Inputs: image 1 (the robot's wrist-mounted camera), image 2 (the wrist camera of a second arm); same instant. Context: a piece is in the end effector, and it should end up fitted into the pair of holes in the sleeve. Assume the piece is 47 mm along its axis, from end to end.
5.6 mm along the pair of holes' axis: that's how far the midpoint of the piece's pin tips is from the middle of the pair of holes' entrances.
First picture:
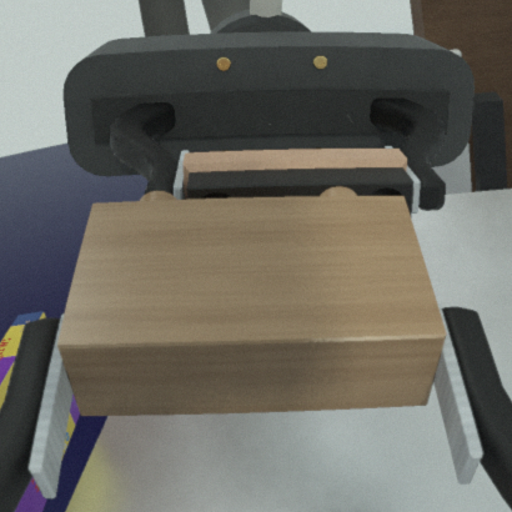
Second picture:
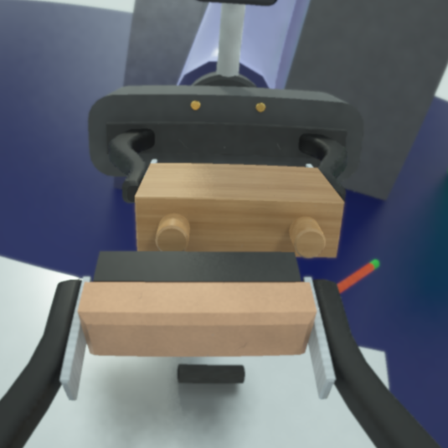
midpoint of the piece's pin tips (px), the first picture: (248, 203)
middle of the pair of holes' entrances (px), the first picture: (302, 210)
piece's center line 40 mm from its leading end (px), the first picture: (252, 346)
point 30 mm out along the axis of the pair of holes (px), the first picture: (319, 270)
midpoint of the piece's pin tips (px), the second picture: (241, 242)
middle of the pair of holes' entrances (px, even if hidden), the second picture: (197, 268)
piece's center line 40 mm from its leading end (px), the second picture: (234, 194)
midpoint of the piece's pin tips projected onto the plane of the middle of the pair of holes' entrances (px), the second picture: (243, 257)
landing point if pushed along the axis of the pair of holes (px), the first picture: (247, 194)
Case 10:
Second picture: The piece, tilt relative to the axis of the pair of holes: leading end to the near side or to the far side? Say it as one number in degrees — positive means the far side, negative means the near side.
-16
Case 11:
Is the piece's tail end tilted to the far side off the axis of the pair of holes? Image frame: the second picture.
yes
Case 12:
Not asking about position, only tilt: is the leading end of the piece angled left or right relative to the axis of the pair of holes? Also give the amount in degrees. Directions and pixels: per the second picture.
0°
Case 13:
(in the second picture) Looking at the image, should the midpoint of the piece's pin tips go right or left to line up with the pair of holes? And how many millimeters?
left, 12.1 mm
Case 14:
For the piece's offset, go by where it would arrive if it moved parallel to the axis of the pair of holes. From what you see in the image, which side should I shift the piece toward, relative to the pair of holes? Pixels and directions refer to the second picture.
The left
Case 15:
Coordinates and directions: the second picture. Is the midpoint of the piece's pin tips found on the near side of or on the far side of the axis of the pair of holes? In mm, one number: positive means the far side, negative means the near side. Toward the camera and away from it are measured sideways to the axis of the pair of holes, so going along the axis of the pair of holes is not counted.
-3.2
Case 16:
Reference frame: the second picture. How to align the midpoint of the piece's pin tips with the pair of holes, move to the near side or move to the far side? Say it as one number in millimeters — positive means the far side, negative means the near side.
+3.2
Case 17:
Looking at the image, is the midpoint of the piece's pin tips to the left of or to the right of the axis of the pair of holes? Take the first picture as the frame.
left
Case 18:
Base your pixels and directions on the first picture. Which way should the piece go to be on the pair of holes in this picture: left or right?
right
